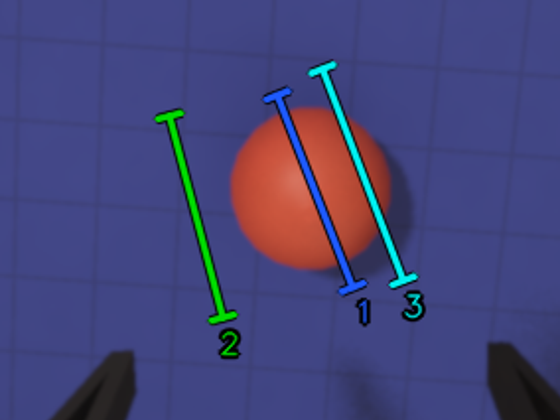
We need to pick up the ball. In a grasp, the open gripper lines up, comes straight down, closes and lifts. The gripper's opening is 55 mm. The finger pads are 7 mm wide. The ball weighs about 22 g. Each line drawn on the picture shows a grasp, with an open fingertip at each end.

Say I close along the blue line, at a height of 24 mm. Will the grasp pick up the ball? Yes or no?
Yes
